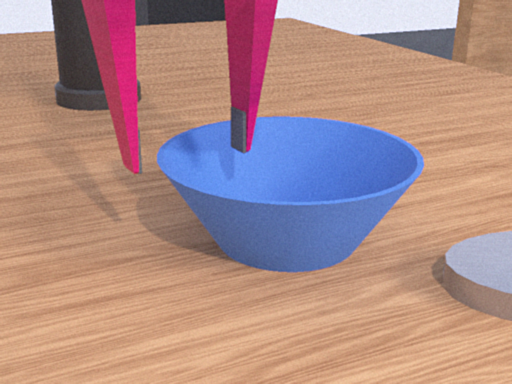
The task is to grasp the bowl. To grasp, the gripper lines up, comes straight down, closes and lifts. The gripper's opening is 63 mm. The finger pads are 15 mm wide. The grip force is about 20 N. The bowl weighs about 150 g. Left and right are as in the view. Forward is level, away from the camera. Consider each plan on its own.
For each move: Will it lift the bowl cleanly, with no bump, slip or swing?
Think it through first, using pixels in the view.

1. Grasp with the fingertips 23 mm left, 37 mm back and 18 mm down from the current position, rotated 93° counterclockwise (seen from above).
Open fingertips: (115, 196) and (168, 237)
Their height above the table: 34 mm
Way in: clear.
Between the pads: nothing. They close 7 mm to the side of it.
Answer: No.

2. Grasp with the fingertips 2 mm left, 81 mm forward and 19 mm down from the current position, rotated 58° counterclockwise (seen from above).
Open fingertips: (194, 161) and (202, 133)
Their height above the table: 33 mm
Way in: a finger hits the bowl at (190, 130).
Answer: No.
